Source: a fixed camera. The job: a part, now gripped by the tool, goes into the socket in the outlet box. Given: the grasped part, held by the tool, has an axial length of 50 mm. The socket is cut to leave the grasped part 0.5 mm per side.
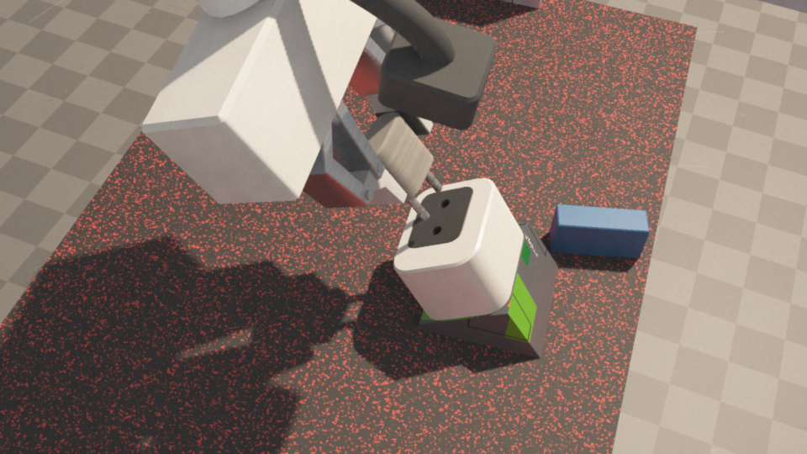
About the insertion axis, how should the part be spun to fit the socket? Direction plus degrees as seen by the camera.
CCW 9°

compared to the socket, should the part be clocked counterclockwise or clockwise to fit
counterclockwise

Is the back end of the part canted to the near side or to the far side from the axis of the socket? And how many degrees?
far side, 4°
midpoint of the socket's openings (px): (440, 217)
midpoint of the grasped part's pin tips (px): (433, 203)
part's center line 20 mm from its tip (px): (410, 177)
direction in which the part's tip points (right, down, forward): [0.56, 0.64, 0.52]
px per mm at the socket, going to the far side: 1.2
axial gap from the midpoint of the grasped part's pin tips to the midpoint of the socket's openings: 8.6 mm
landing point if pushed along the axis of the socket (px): (440, 215)
